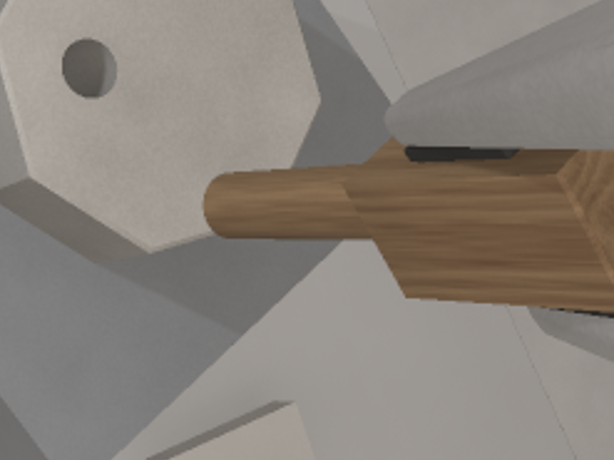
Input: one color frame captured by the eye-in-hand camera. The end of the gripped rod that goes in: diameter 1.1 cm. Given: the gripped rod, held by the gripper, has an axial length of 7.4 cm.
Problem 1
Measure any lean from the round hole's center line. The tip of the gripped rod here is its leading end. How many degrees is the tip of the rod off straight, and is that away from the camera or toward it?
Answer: 4°, toward the camera

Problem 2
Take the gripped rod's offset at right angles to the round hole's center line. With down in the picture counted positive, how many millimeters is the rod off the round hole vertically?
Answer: 32.2 mm

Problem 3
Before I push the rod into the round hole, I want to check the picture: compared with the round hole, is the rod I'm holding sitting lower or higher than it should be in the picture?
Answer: lower

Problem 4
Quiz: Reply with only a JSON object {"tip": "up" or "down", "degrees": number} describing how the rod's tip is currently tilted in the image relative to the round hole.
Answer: {"tip": "up", "degrees": 8}
